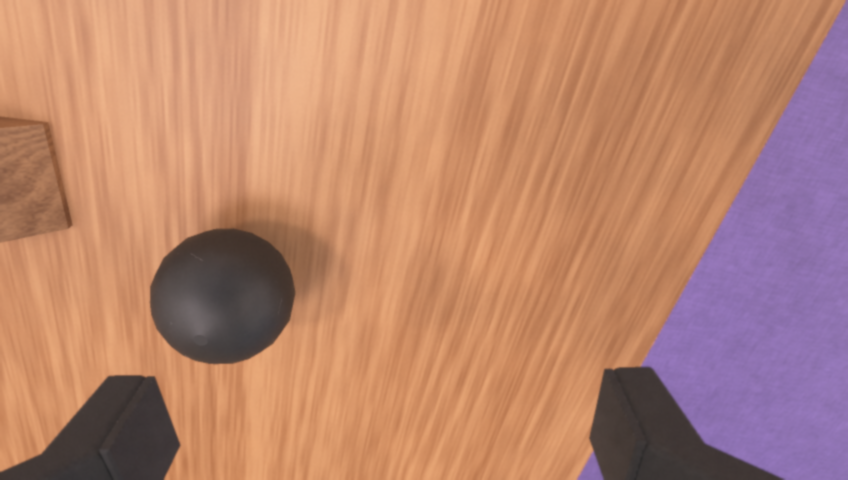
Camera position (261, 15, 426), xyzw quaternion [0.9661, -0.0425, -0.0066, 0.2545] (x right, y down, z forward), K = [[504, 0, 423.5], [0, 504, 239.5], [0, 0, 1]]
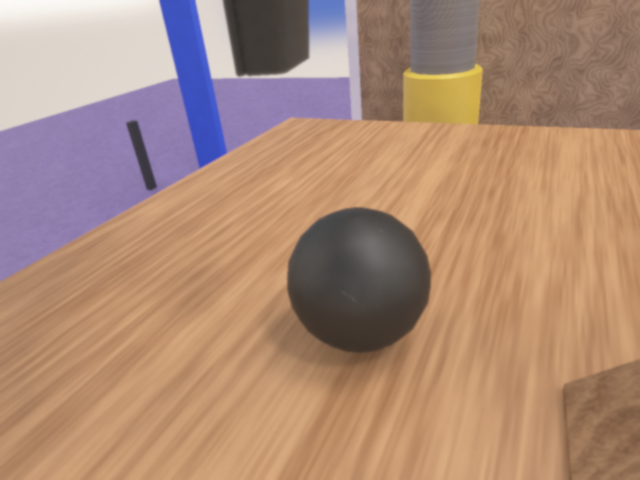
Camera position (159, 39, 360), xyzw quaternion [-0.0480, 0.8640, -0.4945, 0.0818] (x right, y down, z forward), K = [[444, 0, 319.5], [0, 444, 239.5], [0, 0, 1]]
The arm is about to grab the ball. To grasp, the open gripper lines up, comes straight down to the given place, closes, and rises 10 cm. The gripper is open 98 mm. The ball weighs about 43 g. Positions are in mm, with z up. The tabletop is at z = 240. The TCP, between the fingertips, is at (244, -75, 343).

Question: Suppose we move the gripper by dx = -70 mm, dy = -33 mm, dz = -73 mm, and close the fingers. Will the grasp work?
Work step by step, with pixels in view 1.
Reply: Open fingertips: (103, 335) and (353, 331)
Their height above the table: 31 mm
Way in: clear.
The fingers overlap it by 21 mm from their tips.
Width at the pads: 49 mm
Once gripped, the pads press on it about 15° from head-on.
Weight: about 43 g
Center of mass: (225, 295), 14 mm horizontally from the middle of where it's gripped
The pads can hold that.
Answer: Yes
